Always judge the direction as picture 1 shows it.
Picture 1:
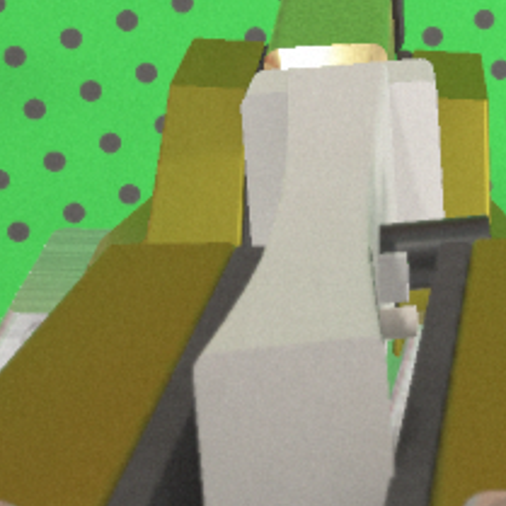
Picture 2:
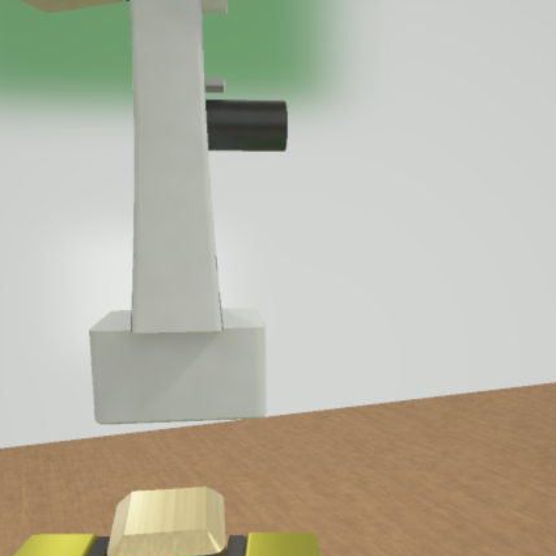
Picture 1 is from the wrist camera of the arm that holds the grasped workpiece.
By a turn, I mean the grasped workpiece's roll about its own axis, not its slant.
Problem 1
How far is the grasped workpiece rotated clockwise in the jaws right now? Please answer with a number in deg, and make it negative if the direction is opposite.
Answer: -2
